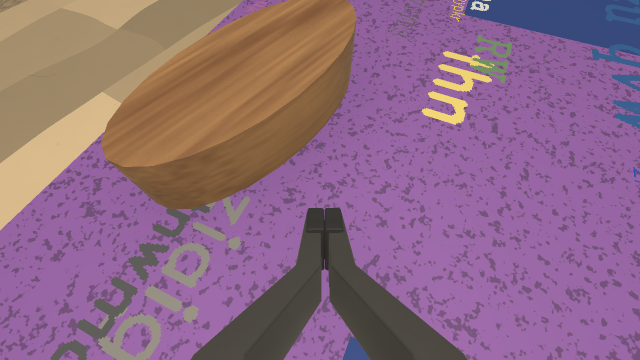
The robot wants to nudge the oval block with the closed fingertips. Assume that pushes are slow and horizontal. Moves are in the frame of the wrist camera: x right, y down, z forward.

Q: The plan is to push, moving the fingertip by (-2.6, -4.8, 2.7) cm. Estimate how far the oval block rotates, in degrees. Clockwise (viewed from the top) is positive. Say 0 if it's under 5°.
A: 0
